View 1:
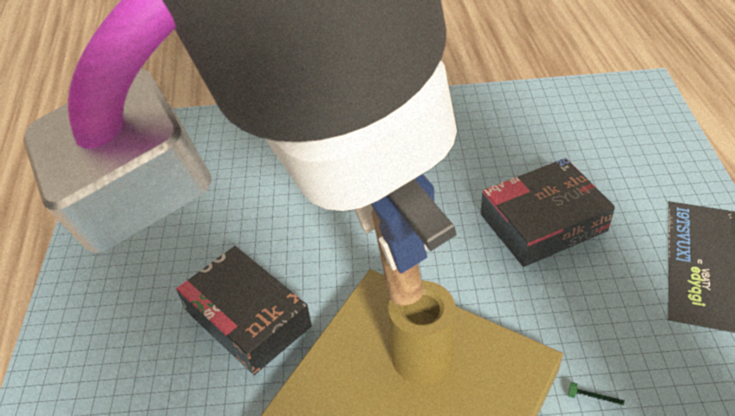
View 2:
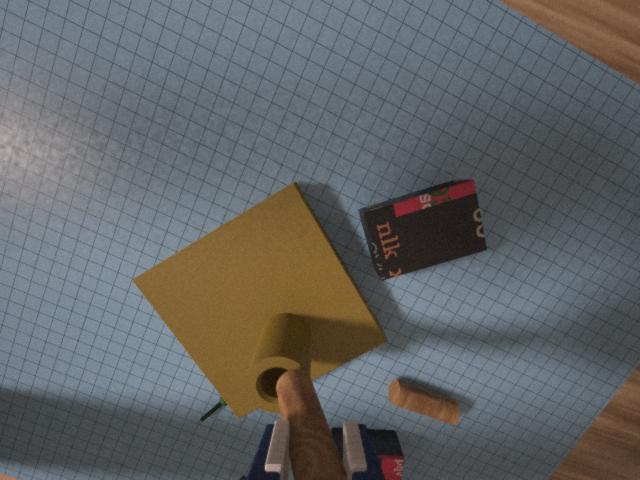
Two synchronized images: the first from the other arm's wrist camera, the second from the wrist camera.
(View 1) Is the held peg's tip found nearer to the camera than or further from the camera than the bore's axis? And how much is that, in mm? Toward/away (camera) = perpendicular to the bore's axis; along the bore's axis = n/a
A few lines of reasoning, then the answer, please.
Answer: View 1: tip at (405, 293), bore at (421, 306)
View 2: tip at (293, 384), bore at (277, 385)
Let g be the gap along the axis, d the offset away from view 1's camera, and s the offset to the right in view 1
s ≈ -6.7 mm
In view 1 it looks 5.7 mm out along the axis: 0.58 g + 0.82 d + 0.02 s = 5.7
In view 2 it looks 6.7 mm across the axis (right is positive): 0.94 d - 0.34 s = 6.7
Solving: g = 3.4 mm, d = 4.7 mm
Answer: 4.7 mm further

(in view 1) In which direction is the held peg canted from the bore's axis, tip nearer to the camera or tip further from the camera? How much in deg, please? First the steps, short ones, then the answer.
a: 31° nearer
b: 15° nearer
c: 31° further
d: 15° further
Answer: If it were straight, the held peg would be seen about 36° from end-on
It's seen about 51° from end-on
Its tail end leans 51 - 36 = 15° further from the camera, so its tip points nearer to the camera
Answer: b
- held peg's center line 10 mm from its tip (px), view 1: (402, 275)
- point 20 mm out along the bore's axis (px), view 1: (421, 278)
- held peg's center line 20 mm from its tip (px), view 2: (305, 424)
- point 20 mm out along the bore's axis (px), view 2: (270, 425)
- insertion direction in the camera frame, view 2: [-0.01, -0.20, 0.98]
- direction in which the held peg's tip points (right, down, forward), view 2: [-0.28, -0.20, 0.94]
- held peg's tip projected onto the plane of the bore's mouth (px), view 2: (294, 378)
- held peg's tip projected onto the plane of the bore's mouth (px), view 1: (406, 298)
